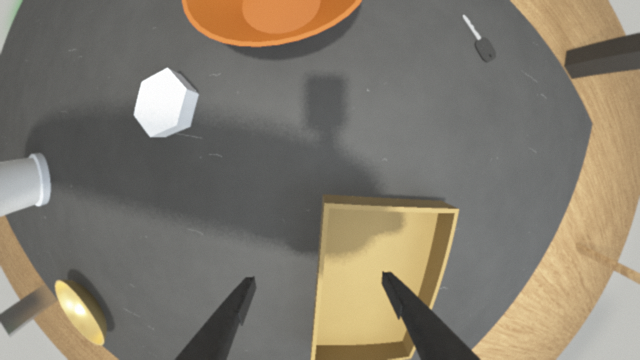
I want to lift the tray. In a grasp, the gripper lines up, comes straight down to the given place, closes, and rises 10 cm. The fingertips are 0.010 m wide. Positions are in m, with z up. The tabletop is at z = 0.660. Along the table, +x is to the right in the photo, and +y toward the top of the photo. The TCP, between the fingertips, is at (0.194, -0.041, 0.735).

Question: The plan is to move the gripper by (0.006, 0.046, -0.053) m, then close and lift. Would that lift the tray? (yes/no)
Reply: no

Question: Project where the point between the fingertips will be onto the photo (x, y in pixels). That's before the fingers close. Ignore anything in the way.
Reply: (324, 197)

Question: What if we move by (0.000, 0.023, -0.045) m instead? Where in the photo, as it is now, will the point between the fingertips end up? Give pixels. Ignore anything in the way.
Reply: (317, 227)

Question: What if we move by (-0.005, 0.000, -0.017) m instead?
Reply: (310, 269)
